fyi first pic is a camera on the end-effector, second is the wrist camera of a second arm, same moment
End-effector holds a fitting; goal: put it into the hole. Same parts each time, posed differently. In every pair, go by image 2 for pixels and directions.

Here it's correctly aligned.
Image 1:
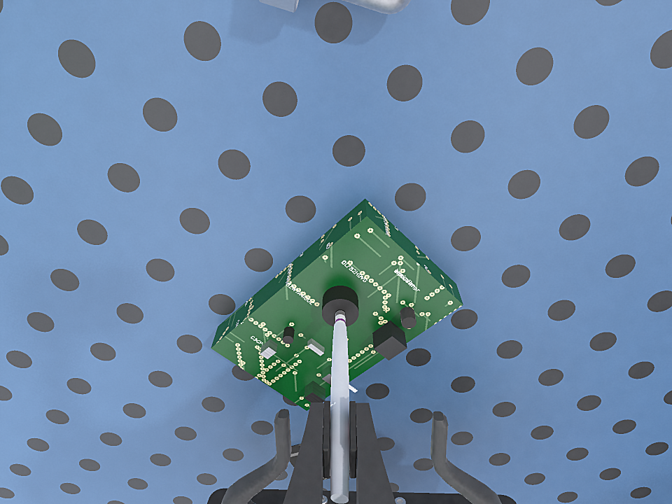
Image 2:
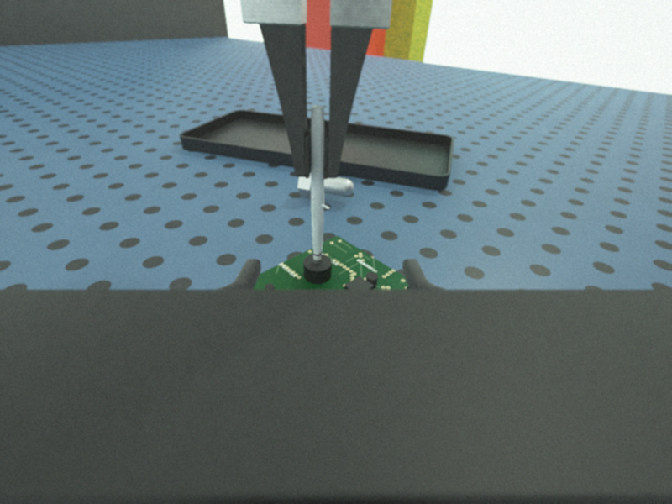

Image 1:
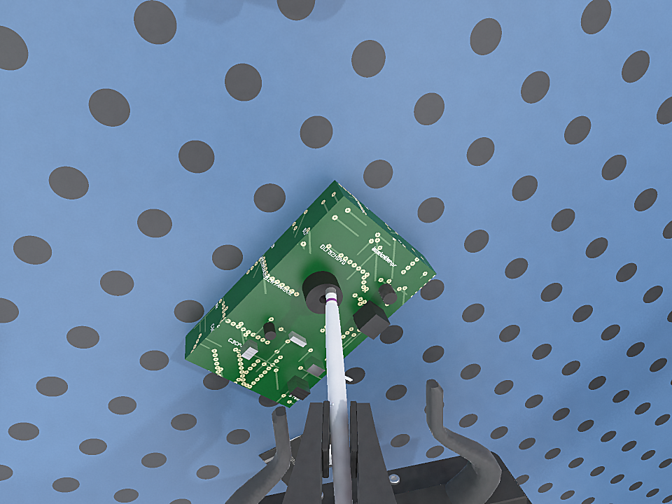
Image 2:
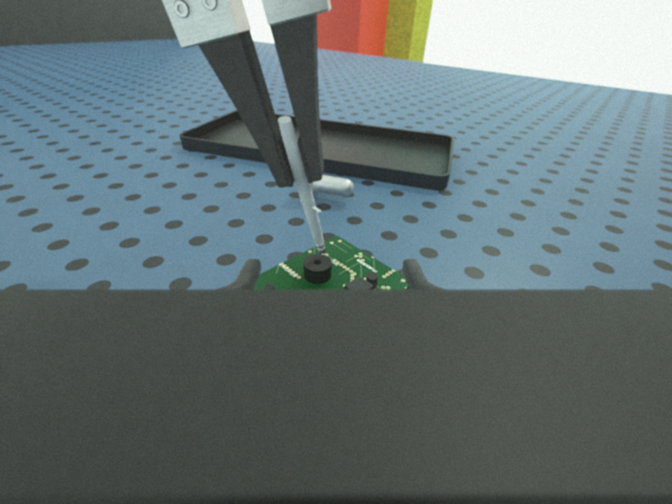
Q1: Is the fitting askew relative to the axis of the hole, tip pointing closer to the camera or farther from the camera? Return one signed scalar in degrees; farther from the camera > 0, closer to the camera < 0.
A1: 15
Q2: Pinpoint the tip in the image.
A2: x=322, y=251

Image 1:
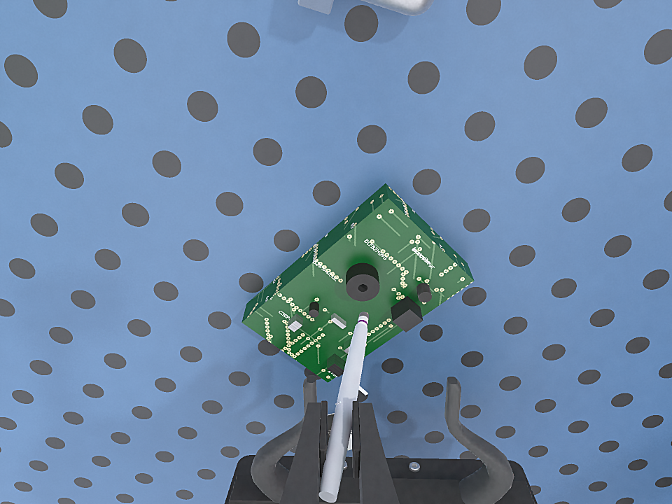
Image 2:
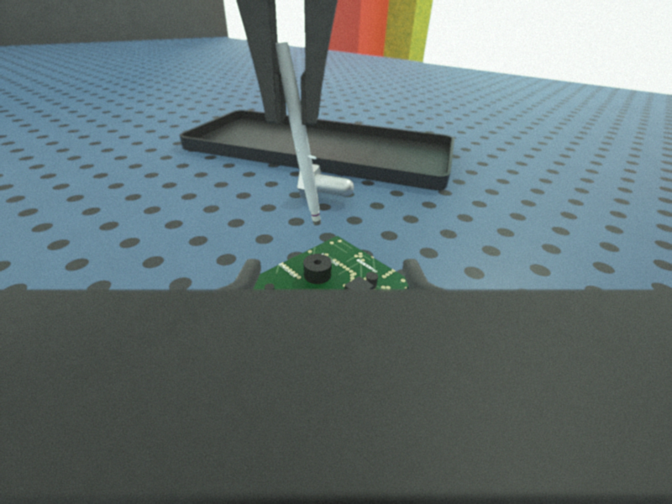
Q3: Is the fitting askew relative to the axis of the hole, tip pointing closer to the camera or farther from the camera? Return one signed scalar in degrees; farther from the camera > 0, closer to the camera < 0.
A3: -1
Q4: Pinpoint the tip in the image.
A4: x=317, y=223
